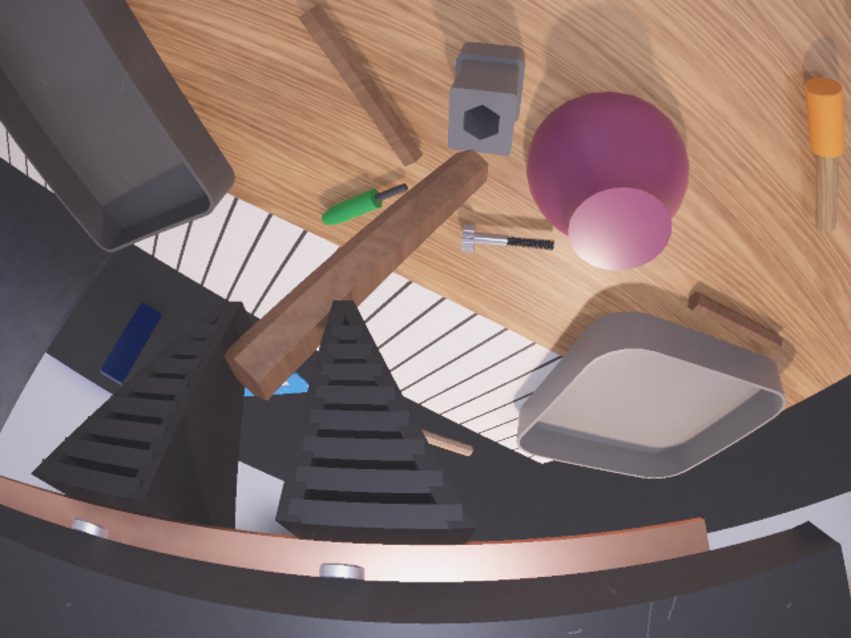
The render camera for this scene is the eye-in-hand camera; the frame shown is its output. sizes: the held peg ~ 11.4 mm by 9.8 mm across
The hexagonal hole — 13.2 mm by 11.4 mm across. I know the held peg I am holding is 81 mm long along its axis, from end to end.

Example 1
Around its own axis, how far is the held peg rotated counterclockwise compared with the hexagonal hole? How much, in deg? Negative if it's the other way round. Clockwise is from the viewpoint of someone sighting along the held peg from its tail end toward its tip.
0
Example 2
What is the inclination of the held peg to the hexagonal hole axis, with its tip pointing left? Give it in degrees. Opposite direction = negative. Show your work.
Tip at (471, 167)
50 mm back along its center line: (353, 272)
If it were straight, that would be at (441, 303)
The difference has a component of 94.1 px left
At about 5.02 px/mm, that's 94.1 / 5.02 = 18.7 mm
Its tail end leans asin(18.7 / 50) = 22° that way, so its tip points right
Answer: -22
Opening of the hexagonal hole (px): (481, 122)
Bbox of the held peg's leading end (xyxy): [455, 149, 488, 183]
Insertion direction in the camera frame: [0.19, -0.77, 0.61]
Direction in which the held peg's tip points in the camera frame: [0.54, -0.64, 0.55]
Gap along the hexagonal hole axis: 27.7 mm
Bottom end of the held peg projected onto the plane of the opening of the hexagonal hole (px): (481, 123)
